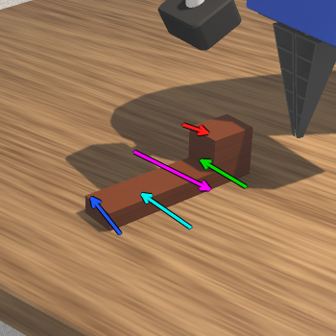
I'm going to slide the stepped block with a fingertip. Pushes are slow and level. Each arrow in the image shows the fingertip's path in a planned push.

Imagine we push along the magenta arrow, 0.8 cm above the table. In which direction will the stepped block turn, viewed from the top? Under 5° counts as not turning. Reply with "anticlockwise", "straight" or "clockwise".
anticlockwise
